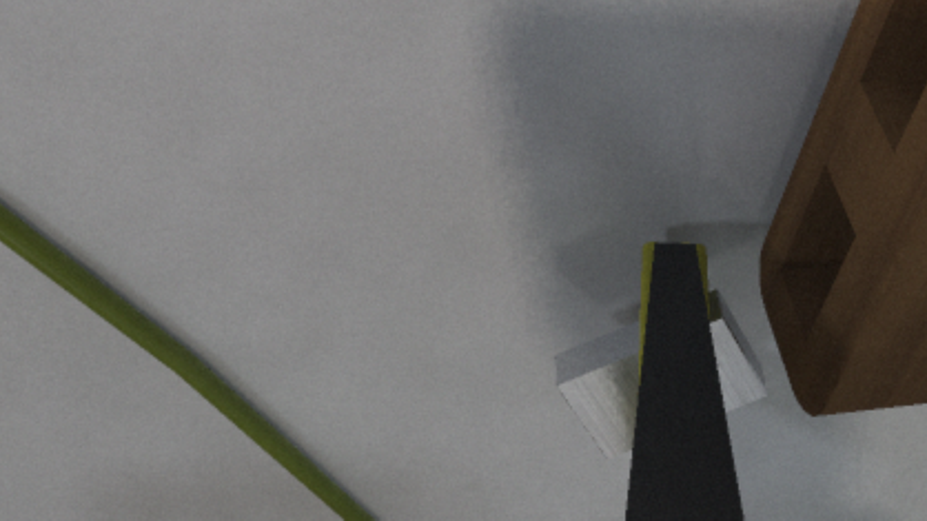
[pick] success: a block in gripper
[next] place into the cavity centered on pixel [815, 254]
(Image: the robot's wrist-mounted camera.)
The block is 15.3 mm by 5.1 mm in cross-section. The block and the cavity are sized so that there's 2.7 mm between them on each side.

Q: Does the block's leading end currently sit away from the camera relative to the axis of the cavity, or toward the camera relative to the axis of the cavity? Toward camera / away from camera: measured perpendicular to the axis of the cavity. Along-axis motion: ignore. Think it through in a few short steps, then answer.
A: Tip at [743, 342], cavity at [815, 254]
Gap along the axis ≈ 4.5 mm
Pushed straight in, it lands at [775, 339]
Its miss has a component of 48.5 px away from the camera
Scale that way ≈ 3.15 px/mm
Offset = 48.5 / 3.15 = 15.4 mm
Final answer: Away
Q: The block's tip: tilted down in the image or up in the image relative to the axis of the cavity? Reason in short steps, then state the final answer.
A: Tip at [743, 342]
20 mm back along its center line: [602, 399]
If it were straight, that would be at [592, 356]
The difference has a component of 47.6 px down in the image
At about 8.39 px/mm, that's 47.6 / 8.39 = 5.7 mm
Its rear end leans asin(5.7 / 20) = 17° that way, so its tip points up in the image
Final answer: Up
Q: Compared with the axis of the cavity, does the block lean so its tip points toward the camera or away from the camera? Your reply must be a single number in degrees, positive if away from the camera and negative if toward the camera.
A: -30
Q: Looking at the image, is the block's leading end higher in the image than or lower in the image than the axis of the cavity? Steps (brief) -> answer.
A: Tip at [743, 342], cavity at [815, 254]
Gap along the axis ≈ 4.5 mm
Pushed straight in, it lands at [775, 339]
Its miss has a component of 81.4 px down in the image
Scale that way ≈ 8.39 px/mm
Offset = 81.4 / 8.39 = 9.7 mm
Final answer: Lower
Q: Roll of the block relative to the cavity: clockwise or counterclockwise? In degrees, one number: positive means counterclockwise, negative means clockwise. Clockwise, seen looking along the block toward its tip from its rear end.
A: 14
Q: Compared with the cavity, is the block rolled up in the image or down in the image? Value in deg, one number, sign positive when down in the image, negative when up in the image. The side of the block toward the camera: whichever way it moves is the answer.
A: -14
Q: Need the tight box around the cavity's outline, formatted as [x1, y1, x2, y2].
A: [780, 163, 856, 342]
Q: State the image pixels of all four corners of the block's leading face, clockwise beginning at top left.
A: [717, 288], [761, 364], [768, 395], [723, 317]
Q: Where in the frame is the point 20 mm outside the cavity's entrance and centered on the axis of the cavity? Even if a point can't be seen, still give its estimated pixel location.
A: [657, 265]
